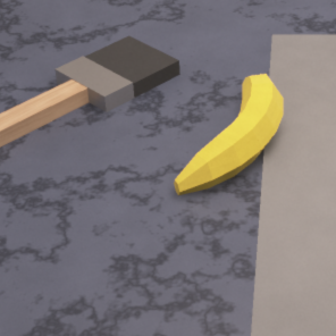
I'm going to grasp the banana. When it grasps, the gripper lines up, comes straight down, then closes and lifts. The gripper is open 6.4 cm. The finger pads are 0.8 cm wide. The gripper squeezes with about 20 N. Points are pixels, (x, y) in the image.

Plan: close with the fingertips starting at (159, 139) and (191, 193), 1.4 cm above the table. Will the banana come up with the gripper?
No.
